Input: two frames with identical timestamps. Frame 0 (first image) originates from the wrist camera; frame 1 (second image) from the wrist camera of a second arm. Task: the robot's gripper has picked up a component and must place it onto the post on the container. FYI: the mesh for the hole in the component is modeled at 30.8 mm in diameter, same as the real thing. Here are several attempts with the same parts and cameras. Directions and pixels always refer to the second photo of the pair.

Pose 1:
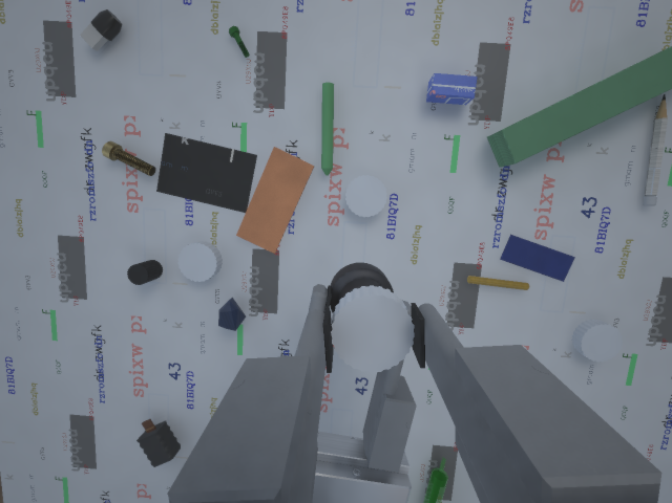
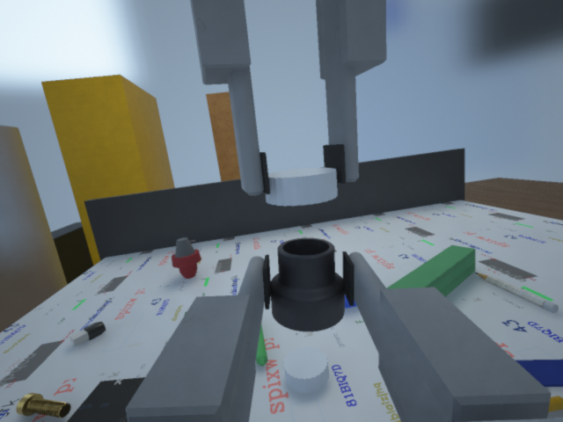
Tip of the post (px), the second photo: (305, 246)

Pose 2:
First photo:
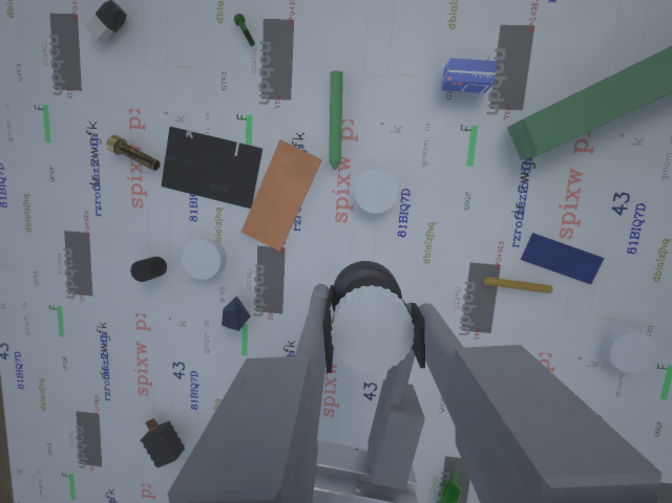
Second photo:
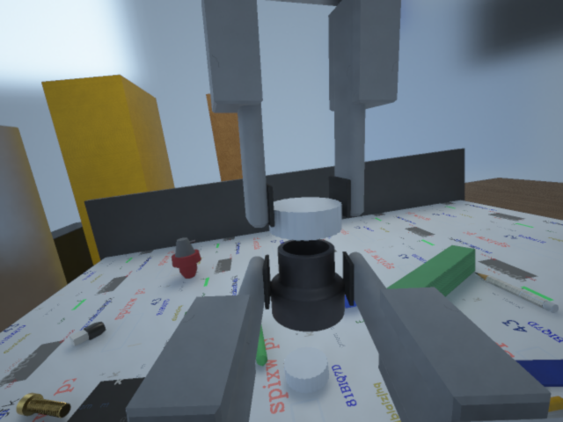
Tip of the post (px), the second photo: (305, 246)

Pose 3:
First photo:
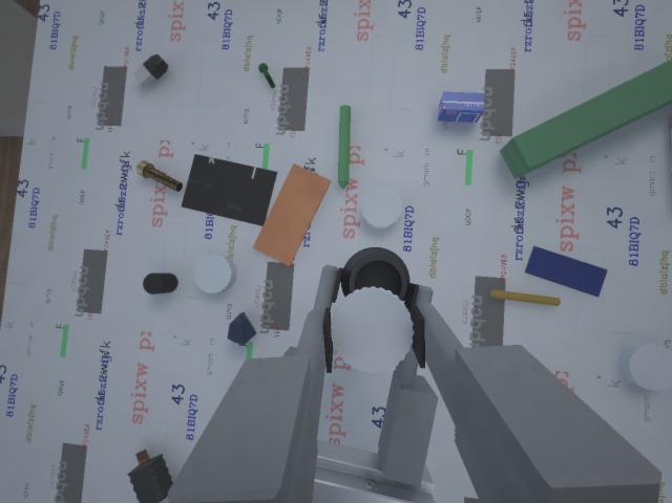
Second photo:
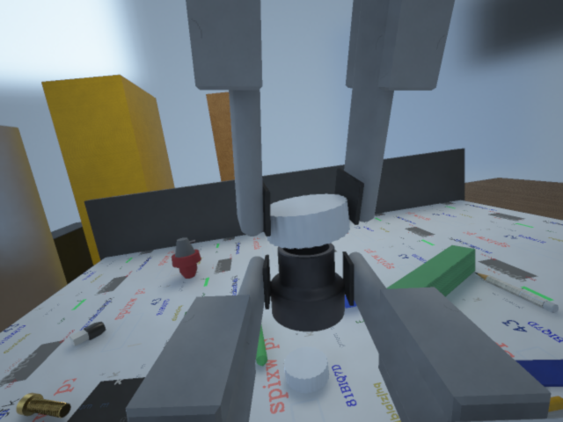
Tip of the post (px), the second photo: (305, 246)

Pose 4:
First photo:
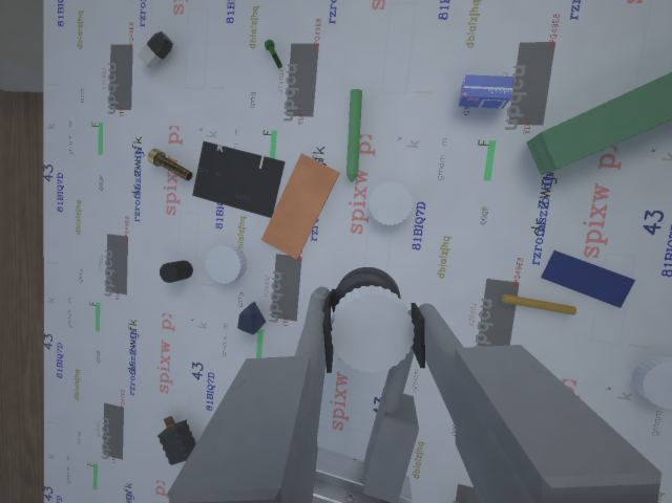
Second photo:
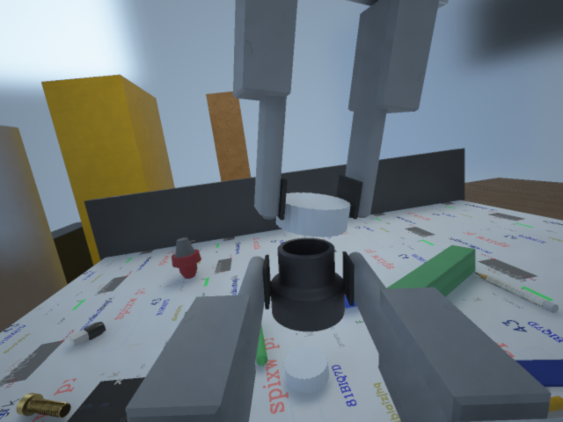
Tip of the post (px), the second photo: (305, 246)
